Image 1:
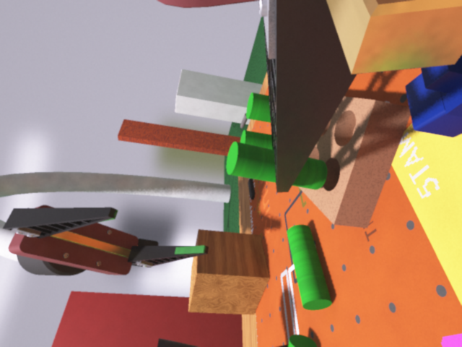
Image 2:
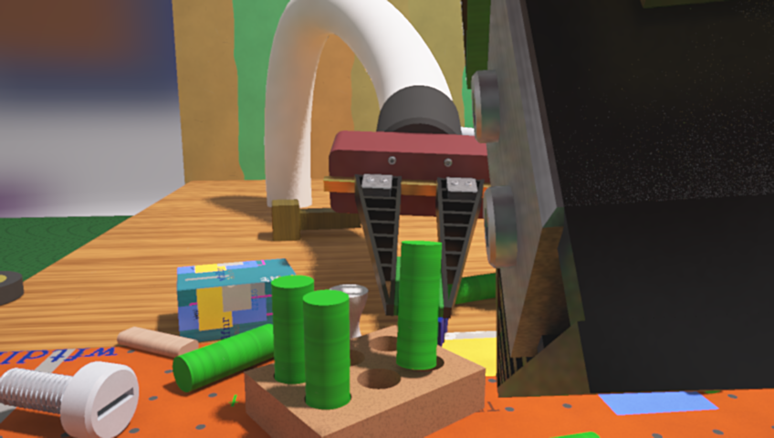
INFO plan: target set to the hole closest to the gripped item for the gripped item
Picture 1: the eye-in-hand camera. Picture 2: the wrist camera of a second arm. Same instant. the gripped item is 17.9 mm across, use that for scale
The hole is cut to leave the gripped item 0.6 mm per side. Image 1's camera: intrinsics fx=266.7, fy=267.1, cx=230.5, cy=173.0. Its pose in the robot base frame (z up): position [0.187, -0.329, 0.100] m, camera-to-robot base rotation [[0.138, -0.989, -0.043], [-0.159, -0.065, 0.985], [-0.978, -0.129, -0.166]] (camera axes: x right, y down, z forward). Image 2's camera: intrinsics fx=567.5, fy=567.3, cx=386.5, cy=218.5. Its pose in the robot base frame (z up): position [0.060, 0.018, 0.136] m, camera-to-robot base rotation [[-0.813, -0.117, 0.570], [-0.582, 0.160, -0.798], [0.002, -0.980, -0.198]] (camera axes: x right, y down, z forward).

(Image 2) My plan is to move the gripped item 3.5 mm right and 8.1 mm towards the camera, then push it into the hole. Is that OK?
No. That move goes the wrong way. Swing the gripped item's rear end 8° towards the camera, pivoting on its leading end. Shift the gripped item 3.5 mm right and 8.1 mm away from the camera. Then push it straight in.
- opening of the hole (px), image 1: (330, 174)
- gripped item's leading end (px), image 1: (317, 174)
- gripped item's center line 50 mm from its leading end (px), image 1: (238, 159)
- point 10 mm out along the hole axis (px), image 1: (313, 171)
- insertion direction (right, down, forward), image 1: [0.98, 0.13, 0.17]
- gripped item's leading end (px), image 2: (416, 363)
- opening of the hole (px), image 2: (423, 361)
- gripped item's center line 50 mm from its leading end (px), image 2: (421, 251)
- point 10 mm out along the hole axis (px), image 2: (424, 341)
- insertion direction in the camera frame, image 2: [0.00, 0.98, 0.20]
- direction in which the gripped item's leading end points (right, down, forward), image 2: [-0.04, 1.00, 0.06]
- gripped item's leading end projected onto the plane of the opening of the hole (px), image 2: (415, 369)
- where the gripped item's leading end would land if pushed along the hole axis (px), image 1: (322, 175)
